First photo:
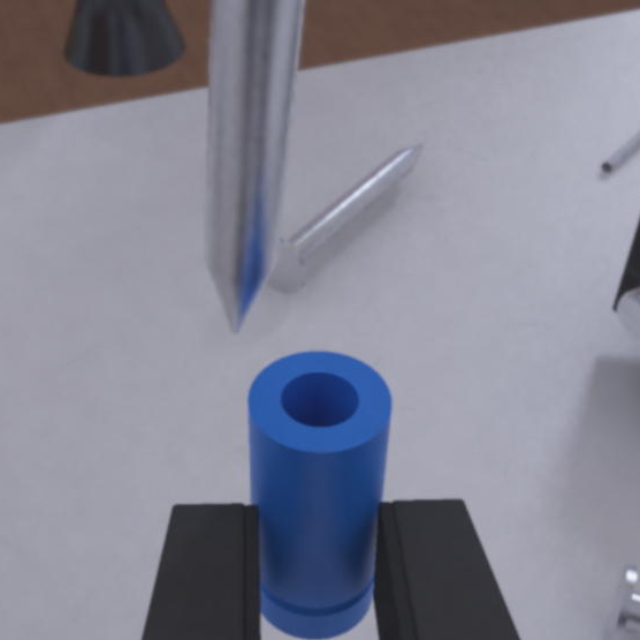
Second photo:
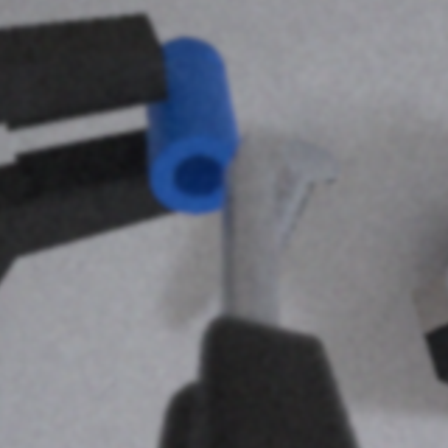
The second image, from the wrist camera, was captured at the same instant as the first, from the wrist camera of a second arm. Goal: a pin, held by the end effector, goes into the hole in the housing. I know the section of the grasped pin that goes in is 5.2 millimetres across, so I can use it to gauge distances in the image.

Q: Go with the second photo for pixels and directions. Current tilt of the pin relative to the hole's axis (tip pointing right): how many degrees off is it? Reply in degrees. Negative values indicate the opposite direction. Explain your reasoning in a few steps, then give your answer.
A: Tip at x=248, y=133
20 mm back along its center line: x=249, y=268
If it were straight, that would be at x=274, y=254
The difference has a component of 27.4 px left
At about 11.24 px/mm, that's 27.4 / 11.24 = 2.4 mm
Its tail end leans asin(2.4 / 20) = 7° that way, so its tip points right
=> +7
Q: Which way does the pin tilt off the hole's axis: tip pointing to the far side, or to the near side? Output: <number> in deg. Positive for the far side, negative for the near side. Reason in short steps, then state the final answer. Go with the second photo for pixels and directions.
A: If it were straight, the pin would be seen about 33° from end-on
It's seen about 37° from end-on
Its tail end leans 37 - 33 = 4° to the far side, so its tip points to the near side
=> -4
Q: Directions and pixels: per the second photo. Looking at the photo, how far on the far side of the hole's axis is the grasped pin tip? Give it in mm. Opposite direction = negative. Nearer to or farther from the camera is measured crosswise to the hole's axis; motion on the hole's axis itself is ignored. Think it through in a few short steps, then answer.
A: The second photo: tip at x=248, y=133, hole at x=198, y=176
The first photo: tip at x=235, y=330, hole at x=319, y=399
Let g be the gap along the axis, d the offset away from the second photo's camera, and s the offset to the right in the second photo
s ≈ 6.0 mm
In the second photo it looks -3.7 mm out along the axis: 0.57 g + 0.82 d - 0.04 s = -3.7
In the first photo it looks -6.5 mm across the axis (right is positive): 0.99 d - 0.16 s = -6.5
Solving: g = 2.0 mm, d = -5.6 mm
=> -5.6
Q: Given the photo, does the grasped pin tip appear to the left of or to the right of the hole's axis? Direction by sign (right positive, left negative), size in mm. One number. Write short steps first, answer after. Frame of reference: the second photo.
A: Tip at x=248, y=133, hole at x=198, y=176
Gap along the axis ≈ 1.9 mm
Pushed straight in, it lands at x=246, y=123
Its miss has a component of 56.0 px right
Scale that way ≈ 9.4 px/mm
Offset = 56.0 / 9.4 = 6.0 mm
=> +6.0
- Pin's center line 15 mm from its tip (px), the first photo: x=246, y=171
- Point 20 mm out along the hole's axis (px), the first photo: x=328, y=157
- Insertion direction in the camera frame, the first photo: [0.01, 0.76, 0.65]
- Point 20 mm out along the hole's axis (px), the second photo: x=216, y=298
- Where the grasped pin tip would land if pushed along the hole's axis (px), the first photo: x=236, y=349
